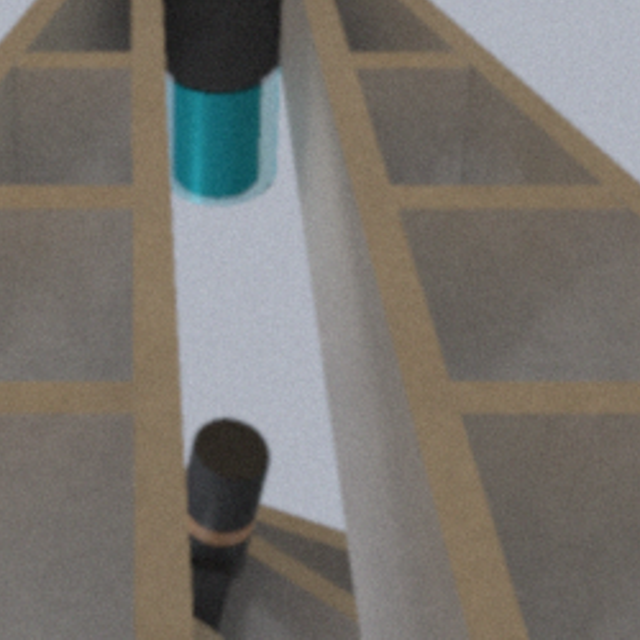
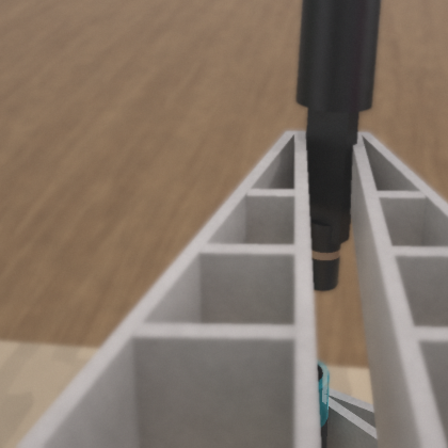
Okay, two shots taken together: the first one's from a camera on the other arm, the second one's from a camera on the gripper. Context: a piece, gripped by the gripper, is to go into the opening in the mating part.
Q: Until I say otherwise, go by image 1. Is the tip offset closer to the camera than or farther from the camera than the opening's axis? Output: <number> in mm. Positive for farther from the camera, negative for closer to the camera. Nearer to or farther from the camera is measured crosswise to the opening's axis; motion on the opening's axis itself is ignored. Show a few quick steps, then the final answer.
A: Image 1: tip at (232, 448), opening at (215, 171)
Image 2: tip at (320, 283), opening at (305, 372)
Let g be the gap along the axis, d the offset away from image 1's camera, and s the offset to the right in image 1
s ≈ 1.7 mm
In image 1 it looks 20.8 mm out along the axis: 0.8 g - 0.6 d = 20.8
In image 2 it looks 14.3 mm out along the axis: 0.74 g + 0.4 d - 0.54 s = 14.3
Solving: g = 22.8 mm, d = -4.2 mm
Final answer: -4.2
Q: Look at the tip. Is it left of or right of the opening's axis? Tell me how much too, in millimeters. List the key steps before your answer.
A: Tip at (232, 448), opening at (215, 171)
Gap along the axis ≈ 22.9 mm
Pushed straight in, it lands at (238, 206)
Its miss has a component of 23.6 px right
Scale that way ≈ 13.57 px/mm
Offset = 23.6 / 13.57 = 1.7 mm
Final answer: Right, 1.7 mm
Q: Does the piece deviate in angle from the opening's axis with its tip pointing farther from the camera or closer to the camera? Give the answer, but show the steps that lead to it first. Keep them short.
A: Tip at (232, 448)
10 mm back along its center line: (211, 536)
If it were straight, that would be at (229, 544)
The difference has a component of 6.1 px farther from the camera
At about 10.19 px/mm, that's 6.1 / 10.19 = 0.6 mm
Its rear end leans asin(0.6 / 10) = 3° that way, so its tip points closer to the camera
Final answer: Closer
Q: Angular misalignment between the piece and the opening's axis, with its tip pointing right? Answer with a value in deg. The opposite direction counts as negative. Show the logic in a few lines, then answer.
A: Tip at (232, 448)
10 mm back along its center line: (211, 536)
If it were straight, that would be at (229, 544)
The difference has a component of 18.7 px left
At about 12.52 px/mm, that's 18.7 / 12.52 = 1.5 mm
Its rear end leans asin(1.5 / 10) = 9° that way, so its tip points right
Final answer: 9
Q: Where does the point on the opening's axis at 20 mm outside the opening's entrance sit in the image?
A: (211, 380)
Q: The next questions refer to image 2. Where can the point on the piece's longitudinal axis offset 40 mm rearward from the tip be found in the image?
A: (337, 56)
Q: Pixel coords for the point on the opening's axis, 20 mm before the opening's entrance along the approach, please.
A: (308, 283)
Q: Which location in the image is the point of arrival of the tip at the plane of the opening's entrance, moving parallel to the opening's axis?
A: (317, 387)
